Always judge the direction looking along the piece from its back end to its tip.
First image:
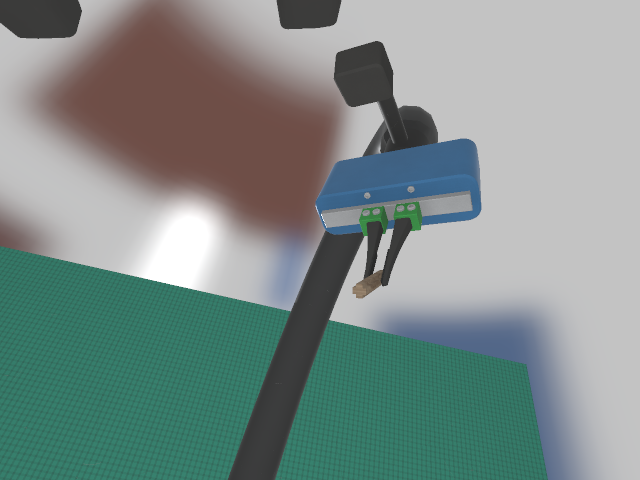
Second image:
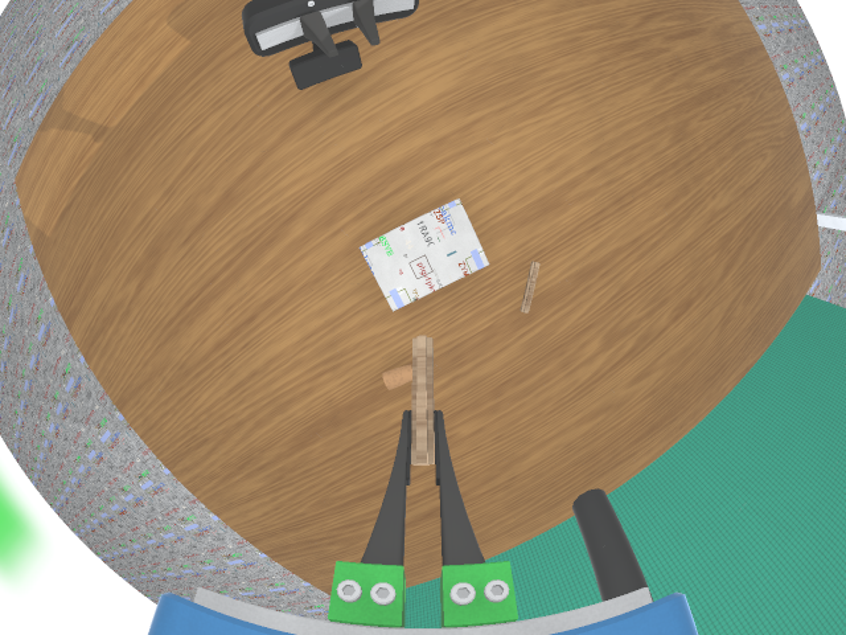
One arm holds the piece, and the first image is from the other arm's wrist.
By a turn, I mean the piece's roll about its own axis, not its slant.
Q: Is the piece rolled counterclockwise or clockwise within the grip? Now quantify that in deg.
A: Counterclockwise, 8°
